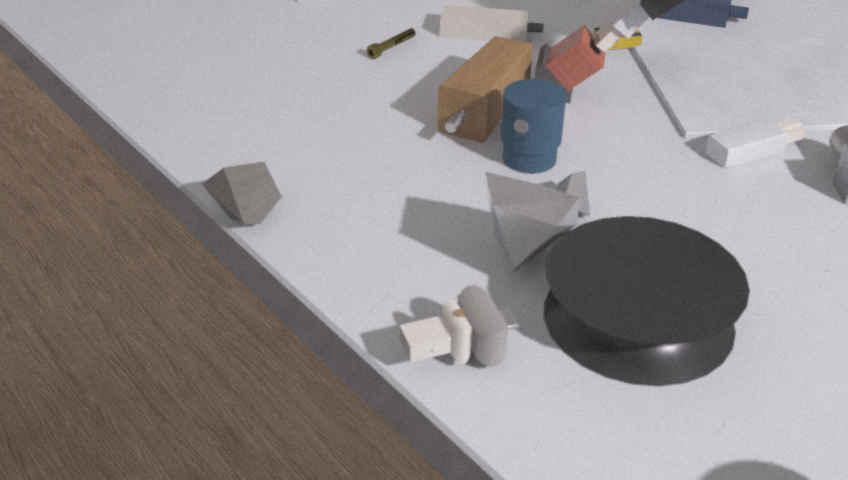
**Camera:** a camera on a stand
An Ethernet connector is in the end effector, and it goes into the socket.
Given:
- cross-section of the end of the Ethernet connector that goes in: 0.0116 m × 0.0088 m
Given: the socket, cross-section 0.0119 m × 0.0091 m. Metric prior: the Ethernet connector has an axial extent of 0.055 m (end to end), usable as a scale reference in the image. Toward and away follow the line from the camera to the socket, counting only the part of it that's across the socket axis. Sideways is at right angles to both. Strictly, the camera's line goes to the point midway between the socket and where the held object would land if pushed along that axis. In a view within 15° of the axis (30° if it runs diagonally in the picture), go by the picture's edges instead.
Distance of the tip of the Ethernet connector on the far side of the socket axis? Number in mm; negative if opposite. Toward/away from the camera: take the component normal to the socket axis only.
1.5

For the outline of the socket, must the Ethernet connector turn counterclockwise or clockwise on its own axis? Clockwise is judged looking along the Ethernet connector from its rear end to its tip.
clockwise

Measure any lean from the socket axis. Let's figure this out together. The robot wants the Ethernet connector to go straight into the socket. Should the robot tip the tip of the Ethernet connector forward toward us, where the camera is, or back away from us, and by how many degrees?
Back away from us, 5 degrees.

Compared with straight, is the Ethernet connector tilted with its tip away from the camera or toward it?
It's tilted with its tip toward the camera.

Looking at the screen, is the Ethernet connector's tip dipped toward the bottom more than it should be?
Yes

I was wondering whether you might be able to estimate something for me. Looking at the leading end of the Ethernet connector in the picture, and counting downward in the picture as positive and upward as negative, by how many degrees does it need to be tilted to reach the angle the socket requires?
-10°

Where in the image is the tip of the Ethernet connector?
(598, 44)

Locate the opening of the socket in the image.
(593, 45)

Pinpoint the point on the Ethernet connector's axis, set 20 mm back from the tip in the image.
(623, 19)

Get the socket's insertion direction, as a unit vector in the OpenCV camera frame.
[-0.72, 0.45, 0.53]

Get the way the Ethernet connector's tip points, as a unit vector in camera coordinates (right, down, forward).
[-0.64, 0.62, 0.46]

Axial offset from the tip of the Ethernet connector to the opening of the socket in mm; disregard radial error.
2.0 mm

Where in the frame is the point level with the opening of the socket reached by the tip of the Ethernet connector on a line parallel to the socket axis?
(595, 46)

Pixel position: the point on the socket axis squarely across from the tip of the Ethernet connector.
(596, 43)
